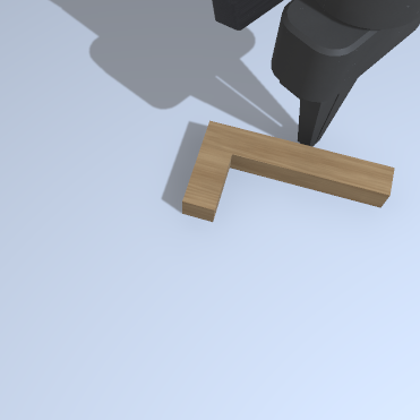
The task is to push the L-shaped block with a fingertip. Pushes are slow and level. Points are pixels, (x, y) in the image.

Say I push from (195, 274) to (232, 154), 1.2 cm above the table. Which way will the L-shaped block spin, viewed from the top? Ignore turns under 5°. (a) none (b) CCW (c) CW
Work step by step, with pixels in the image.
In the image, it goes mostly up.
The center of mass is at (272, 168).
The push's line passes left of the center of mass.
Pushing up, left of the center of mass, turns it clockwise.
Answer: c
